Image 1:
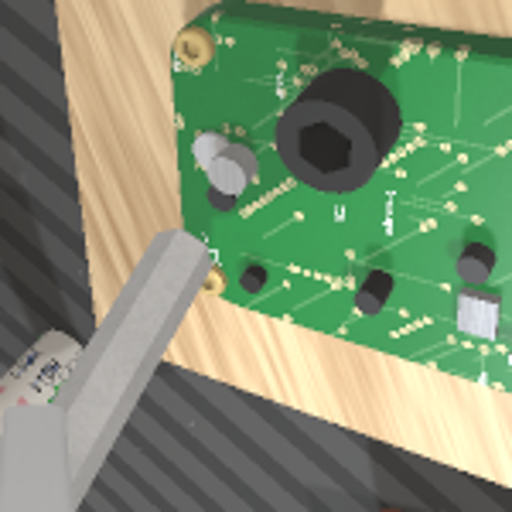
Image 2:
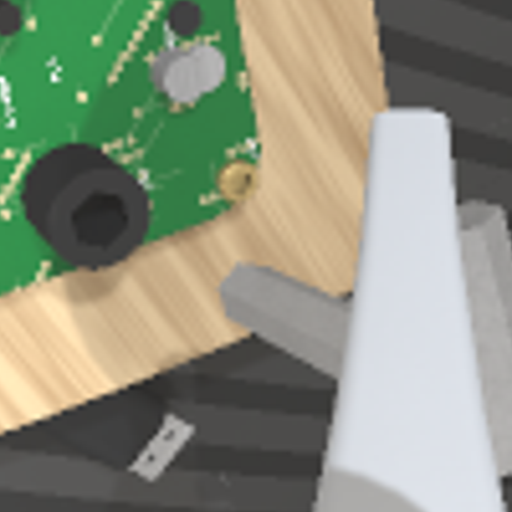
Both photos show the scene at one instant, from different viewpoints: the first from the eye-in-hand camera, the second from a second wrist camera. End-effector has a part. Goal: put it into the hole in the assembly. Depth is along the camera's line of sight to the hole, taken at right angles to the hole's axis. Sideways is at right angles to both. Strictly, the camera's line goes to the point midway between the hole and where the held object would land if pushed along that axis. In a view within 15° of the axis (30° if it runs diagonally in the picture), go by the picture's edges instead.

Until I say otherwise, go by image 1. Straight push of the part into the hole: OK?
Not yet. Tilt the part's rear end 8° left and 10° to the near side, pivoting on its leading end. Shift the part 5.5 mm right and 3.3 mm to the near side. Then guide it straight in.
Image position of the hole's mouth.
[324, 147]
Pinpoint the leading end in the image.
[186, 247]
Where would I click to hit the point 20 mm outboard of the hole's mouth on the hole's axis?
[264, 222]
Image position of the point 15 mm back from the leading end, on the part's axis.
[131, 339]
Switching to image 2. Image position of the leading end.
[246, 291]
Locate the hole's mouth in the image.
[100, 219]
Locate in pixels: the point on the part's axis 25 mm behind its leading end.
[347, 341]
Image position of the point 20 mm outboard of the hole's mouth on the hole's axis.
[164, 279]
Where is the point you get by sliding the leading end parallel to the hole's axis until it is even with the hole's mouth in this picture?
[143, 205]
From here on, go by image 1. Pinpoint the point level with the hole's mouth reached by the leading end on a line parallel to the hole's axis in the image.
[281, 137]
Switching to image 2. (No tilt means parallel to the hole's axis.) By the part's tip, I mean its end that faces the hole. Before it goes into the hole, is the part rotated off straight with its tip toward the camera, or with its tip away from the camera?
It's rotated with its tip away from the camera.
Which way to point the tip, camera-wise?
Toward the camera.
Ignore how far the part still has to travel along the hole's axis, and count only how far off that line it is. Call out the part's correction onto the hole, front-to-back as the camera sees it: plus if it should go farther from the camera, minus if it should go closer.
-3.5 mm
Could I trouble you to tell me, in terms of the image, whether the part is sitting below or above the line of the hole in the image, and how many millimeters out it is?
Above, 5.4 mm
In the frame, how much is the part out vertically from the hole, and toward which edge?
5.4 mm, toward the top edge
